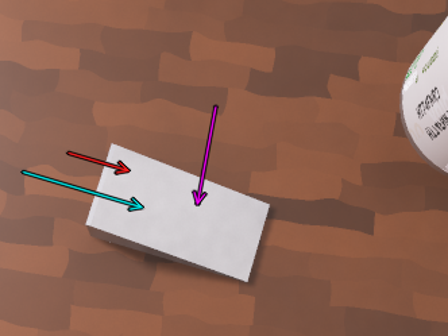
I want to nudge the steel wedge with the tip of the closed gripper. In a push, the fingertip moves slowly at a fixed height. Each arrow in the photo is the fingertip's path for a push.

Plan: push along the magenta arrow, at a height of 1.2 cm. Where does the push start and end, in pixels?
From (215, 106) to (197, 203)

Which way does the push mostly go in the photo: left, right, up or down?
down

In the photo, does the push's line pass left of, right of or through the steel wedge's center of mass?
Right of it

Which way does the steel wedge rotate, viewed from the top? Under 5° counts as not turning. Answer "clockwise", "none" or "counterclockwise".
clockwise
